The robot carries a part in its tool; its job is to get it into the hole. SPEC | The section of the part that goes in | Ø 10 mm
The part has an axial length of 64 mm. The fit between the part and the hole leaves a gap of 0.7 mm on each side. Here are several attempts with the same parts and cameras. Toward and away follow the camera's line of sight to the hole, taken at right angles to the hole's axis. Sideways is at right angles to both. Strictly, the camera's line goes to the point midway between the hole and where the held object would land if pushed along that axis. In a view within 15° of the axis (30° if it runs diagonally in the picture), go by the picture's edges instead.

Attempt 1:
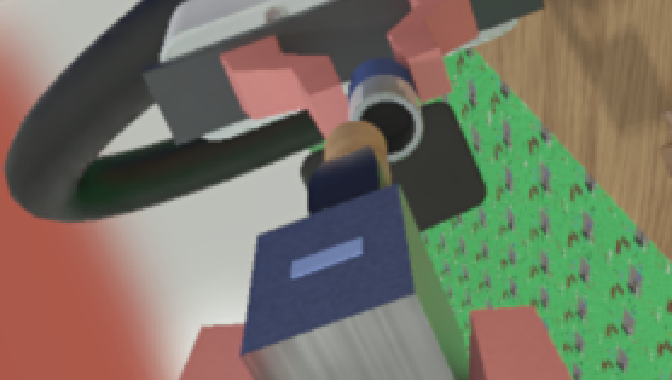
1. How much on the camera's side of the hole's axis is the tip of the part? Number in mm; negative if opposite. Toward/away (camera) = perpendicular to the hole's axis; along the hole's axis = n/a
6.5
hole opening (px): (386, 128)
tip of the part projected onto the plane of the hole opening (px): (353, 98)
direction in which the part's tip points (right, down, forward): [-0.11, -0.48, 0.87]

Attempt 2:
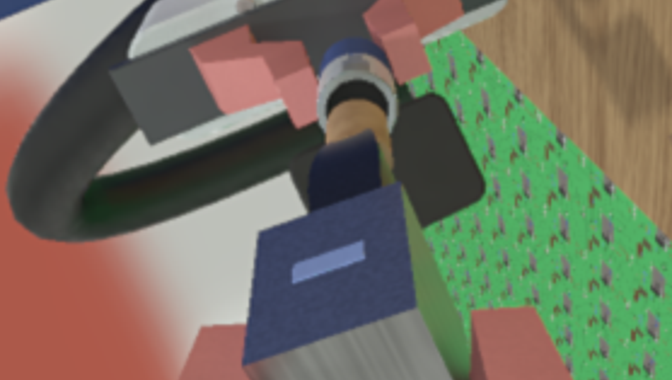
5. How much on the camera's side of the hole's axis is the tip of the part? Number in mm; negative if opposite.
1.9
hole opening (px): (357, 110)
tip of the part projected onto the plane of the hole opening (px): (356, 99)
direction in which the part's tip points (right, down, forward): [-0.10, -0.54, 0.83]

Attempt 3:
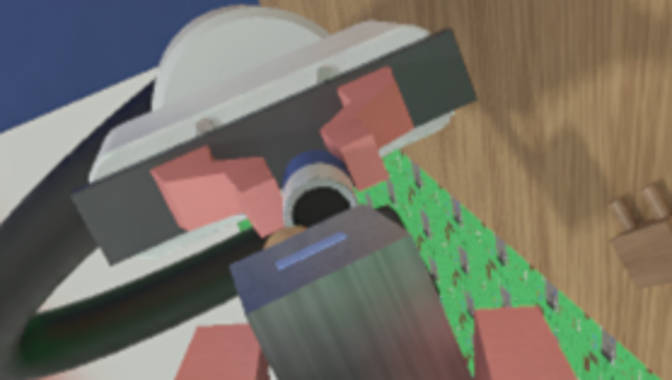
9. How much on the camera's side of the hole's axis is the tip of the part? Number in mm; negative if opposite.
-1.7
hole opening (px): (322, 215)
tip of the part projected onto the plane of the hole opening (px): (290, 227)
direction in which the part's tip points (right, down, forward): [-0.29, -0.14, 0.95]

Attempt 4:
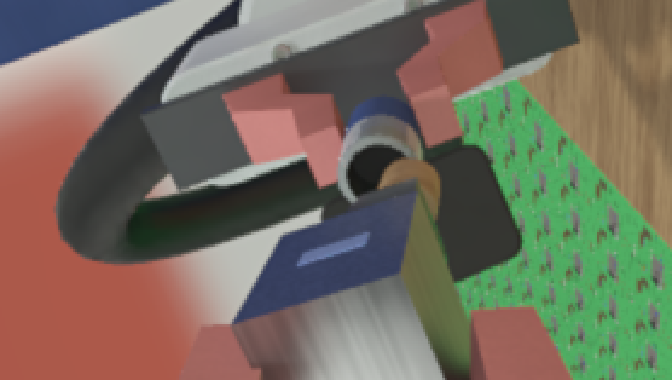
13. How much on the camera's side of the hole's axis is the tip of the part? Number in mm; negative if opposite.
-0.7
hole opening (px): (379, 175)
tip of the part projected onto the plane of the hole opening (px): (411, 181)
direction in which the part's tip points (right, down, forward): [0.05, -0.36, 0.93]

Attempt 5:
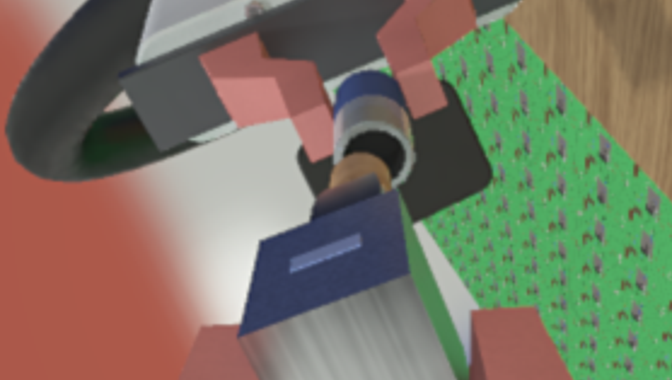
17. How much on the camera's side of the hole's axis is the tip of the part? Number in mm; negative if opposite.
0.7
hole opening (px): (374, 158)
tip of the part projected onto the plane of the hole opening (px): (359, 155)
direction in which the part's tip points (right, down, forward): [-0.09, -0.38, 0.92]

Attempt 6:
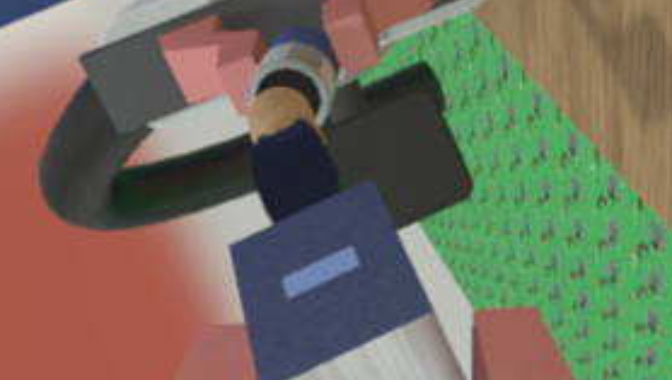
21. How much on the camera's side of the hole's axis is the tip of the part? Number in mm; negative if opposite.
2.1
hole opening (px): (288, 100)
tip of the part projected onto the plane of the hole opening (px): (287, 87)
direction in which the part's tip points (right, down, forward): [-0.32, -0.57, 0.76]

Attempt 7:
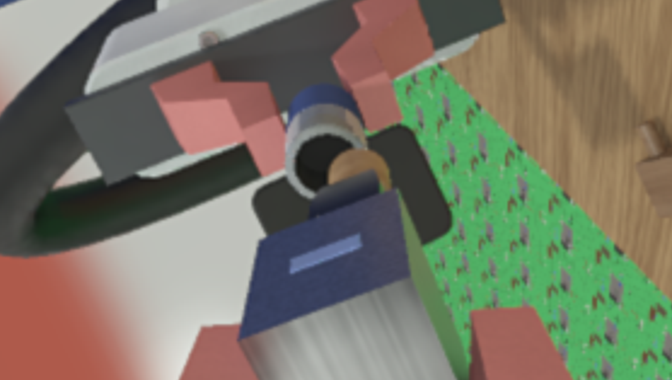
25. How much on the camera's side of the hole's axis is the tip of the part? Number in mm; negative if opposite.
-0.6
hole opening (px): (327, 164)
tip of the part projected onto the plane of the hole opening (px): (357, 165)
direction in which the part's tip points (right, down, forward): [-0.10, -0.39, 0.91]

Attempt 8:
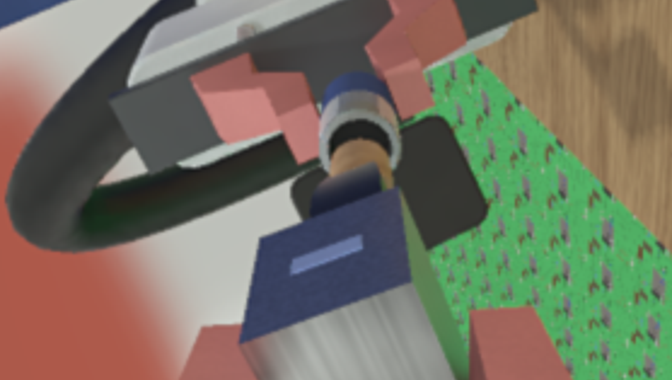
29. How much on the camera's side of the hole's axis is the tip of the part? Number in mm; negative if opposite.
0.0
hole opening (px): (359, 149)
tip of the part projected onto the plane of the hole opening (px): (359, 149)
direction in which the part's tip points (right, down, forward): [-0.09, -0.42, 0.90]
